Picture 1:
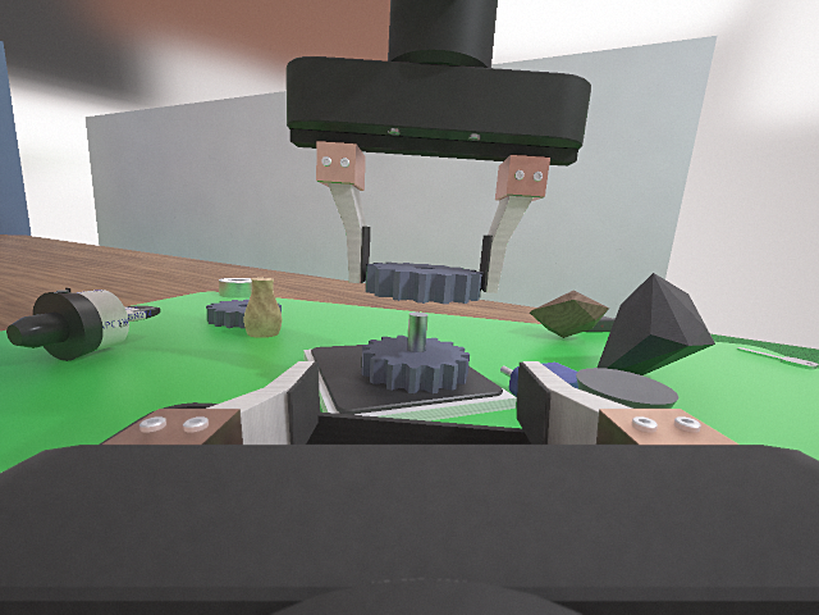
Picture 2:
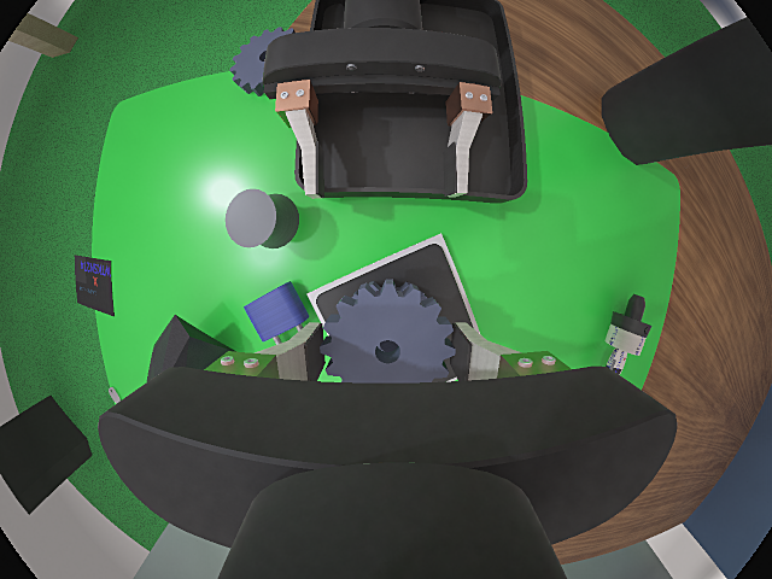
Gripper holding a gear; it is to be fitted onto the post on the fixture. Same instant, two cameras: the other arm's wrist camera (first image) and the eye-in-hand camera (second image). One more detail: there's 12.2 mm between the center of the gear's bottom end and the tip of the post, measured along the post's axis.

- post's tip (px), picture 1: [418, 314]
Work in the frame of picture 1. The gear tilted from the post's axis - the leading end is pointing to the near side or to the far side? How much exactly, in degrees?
0°
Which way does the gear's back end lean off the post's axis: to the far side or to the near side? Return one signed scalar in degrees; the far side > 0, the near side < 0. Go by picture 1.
0
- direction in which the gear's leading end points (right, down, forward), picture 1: [-0.07, 0.97, 0.21]
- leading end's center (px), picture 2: [387, 341]
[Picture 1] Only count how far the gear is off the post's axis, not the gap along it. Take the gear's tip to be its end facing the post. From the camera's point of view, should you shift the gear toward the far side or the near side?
The far side
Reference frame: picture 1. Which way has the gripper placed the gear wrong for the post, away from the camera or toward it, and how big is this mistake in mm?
Toward the camera, 5.9 mm.
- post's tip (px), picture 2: [389, 343]
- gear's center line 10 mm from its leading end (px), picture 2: [387, 349]
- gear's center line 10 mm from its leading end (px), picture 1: [423, 273]
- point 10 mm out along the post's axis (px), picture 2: [390, 351]
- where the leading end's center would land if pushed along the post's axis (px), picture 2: [387, 332]
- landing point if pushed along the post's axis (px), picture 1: [420, 316]
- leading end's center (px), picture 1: [422, 293]
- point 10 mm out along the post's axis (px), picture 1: [420, 295]
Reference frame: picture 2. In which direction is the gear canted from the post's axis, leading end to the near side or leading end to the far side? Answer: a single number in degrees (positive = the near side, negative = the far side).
0
